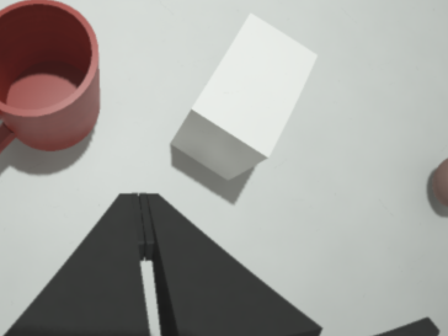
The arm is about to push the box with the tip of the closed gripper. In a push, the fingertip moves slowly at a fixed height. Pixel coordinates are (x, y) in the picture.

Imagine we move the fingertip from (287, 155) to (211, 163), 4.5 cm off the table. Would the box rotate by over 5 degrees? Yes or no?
Yes
